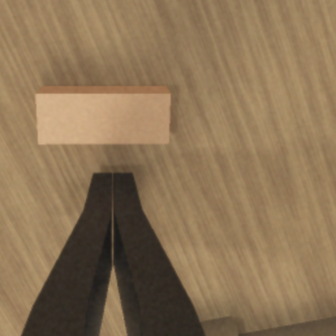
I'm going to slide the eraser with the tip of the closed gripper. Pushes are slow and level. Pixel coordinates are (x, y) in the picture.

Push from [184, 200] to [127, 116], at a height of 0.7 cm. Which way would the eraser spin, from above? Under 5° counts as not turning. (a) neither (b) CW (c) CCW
c
